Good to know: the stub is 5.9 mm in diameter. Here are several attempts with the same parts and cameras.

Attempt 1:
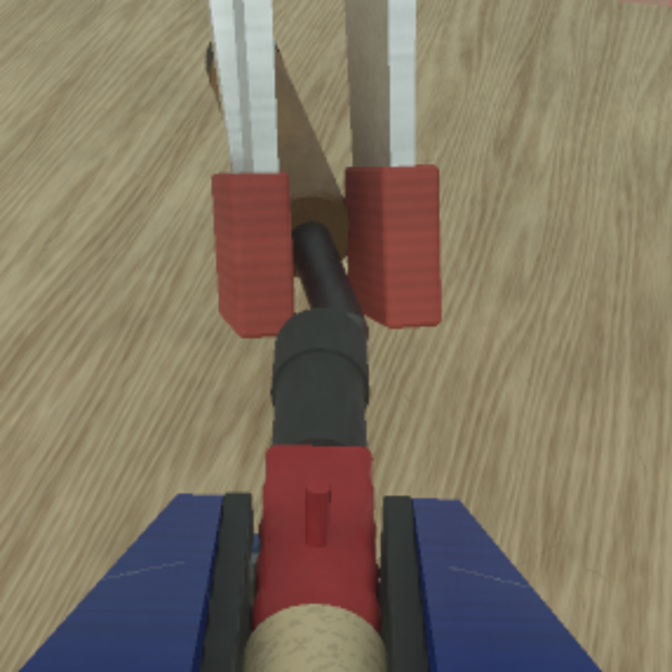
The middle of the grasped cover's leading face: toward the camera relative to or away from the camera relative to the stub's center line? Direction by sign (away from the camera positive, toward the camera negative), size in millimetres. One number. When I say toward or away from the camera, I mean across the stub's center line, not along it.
-2.3
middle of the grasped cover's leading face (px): [320, 349]
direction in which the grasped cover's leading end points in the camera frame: [0.02, -0.50, 0.87]

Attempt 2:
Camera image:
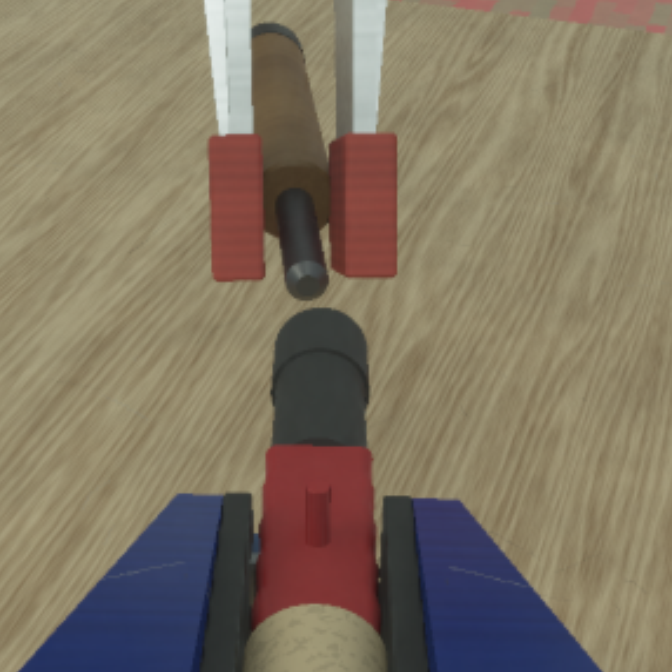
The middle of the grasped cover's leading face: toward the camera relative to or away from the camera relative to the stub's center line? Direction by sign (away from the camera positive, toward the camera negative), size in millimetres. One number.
-4.4
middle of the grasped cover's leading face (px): [320, 349]
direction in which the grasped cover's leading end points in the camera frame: [0.02, -0.50, 0.87]

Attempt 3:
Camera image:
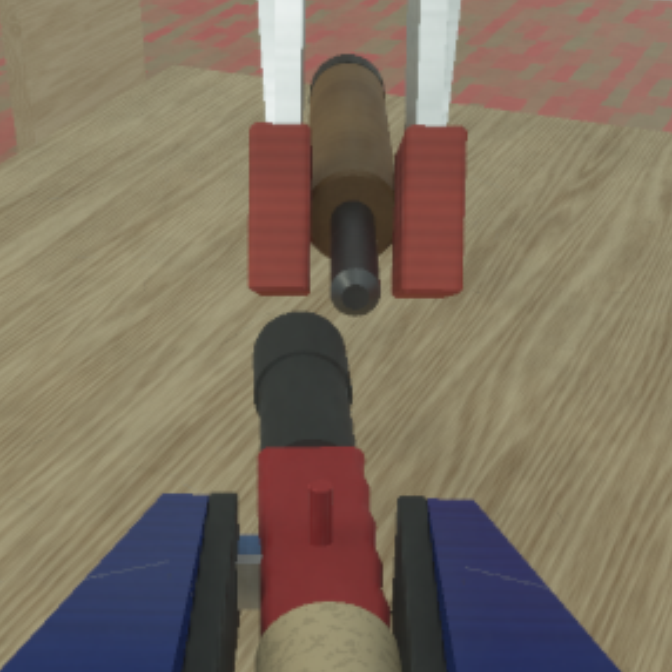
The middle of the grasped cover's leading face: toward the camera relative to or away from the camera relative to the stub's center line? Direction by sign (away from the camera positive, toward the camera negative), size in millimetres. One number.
+6.4
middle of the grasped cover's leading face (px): [299, 353]
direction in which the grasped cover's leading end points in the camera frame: [-0.04, -0.49, 0.87]

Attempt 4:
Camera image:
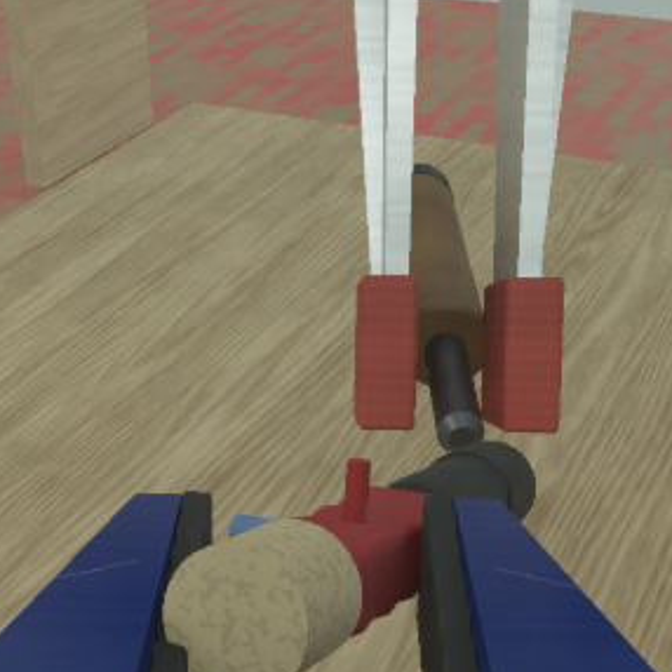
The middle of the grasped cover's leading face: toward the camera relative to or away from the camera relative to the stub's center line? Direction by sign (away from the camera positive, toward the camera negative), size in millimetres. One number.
+2.3
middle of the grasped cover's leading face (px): [491, 485]
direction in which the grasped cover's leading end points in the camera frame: [0.39, -0.13, 0.91]
